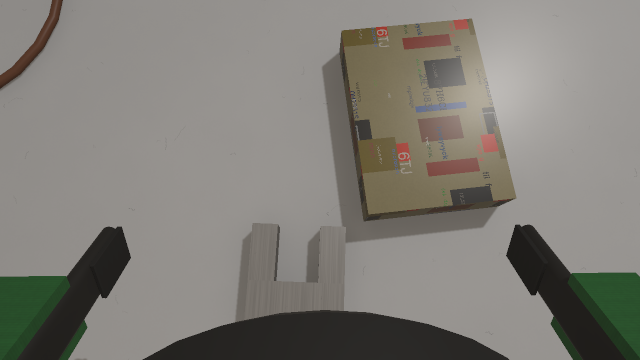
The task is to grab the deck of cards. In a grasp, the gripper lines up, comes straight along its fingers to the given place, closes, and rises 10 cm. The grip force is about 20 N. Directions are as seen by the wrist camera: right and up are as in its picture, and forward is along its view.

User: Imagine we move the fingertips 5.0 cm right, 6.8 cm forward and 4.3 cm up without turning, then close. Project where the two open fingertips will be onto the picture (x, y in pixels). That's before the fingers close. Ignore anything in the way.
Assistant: (312, 122) and (549, 121)

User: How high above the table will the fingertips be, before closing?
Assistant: 1.7 cm

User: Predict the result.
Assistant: It's held firmly, and lifts cleanly.
